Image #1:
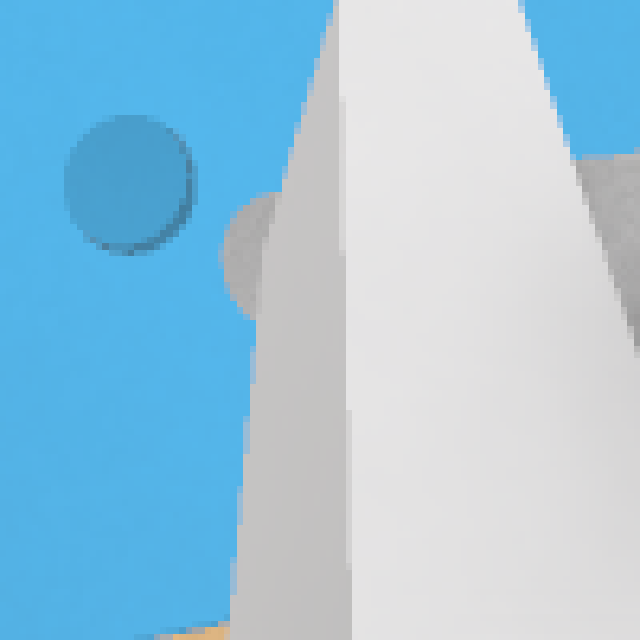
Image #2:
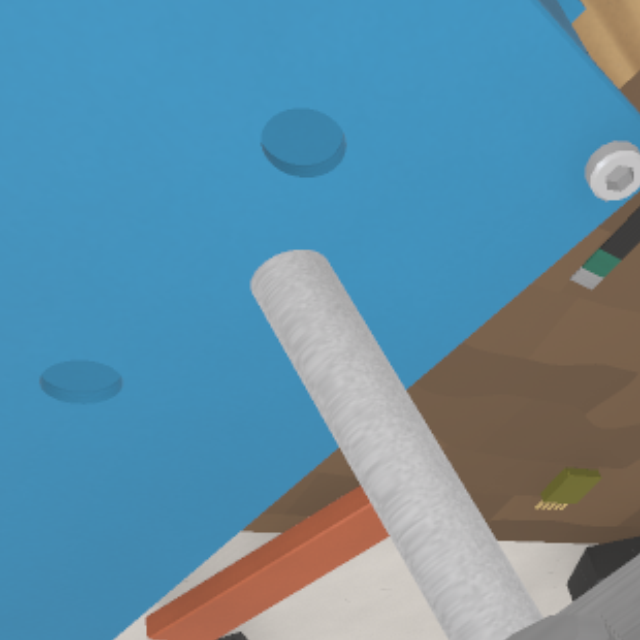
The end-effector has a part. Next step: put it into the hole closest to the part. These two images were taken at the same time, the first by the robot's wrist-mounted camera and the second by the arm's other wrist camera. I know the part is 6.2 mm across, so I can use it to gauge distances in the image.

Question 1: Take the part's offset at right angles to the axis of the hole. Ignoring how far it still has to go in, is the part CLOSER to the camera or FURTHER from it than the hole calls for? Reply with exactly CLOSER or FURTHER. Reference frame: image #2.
FURTHER

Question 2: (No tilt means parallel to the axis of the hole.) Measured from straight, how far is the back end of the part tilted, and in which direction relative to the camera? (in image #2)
8°, away from the camera

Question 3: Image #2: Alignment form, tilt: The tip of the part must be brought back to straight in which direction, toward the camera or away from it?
The tip must be brought back 8° away from the camera.

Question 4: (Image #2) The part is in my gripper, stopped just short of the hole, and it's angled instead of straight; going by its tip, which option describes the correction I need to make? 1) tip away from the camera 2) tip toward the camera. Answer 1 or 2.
1

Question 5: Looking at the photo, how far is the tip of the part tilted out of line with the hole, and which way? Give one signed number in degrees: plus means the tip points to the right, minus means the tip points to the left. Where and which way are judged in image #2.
-13°

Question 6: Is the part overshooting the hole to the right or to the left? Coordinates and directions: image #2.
left

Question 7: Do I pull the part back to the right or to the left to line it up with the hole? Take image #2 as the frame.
right
